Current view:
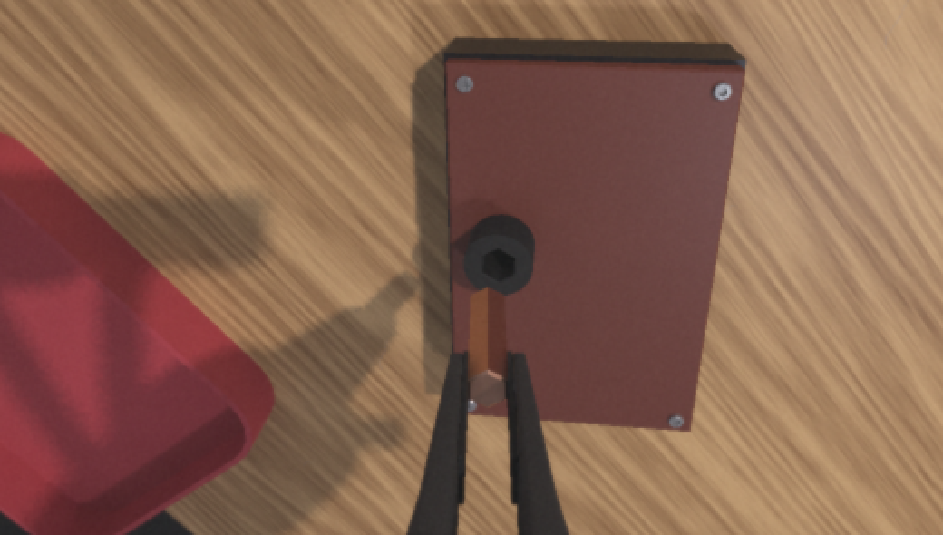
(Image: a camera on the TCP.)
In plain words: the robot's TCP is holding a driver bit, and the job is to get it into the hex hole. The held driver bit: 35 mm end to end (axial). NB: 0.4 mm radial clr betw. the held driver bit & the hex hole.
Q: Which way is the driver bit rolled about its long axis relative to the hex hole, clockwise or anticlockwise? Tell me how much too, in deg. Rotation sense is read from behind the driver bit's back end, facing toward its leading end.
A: 0 deg
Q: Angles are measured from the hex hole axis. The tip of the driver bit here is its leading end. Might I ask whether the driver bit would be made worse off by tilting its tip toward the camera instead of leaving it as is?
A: No
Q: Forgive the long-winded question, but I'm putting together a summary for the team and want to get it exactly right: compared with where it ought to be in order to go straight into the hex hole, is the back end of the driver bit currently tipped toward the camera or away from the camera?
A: Toward
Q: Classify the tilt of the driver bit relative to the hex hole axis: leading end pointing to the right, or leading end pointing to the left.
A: left
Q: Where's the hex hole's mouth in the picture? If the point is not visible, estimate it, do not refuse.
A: (498, 266)
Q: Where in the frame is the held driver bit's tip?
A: (487, 302)
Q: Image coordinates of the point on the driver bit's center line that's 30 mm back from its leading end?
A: (487, 376)
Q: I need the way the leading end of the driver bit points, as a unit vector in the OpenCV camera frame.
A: [0.00, -0.36, 0.93]
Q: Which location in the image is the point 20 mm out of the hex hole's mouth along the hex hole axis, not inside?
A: (490, 305)
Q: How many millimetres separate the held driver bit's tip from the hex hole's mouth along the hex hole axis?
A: 18.7 mm
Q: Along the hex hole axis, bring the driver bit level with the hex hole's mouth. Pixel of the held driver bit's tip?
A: (494, 265)
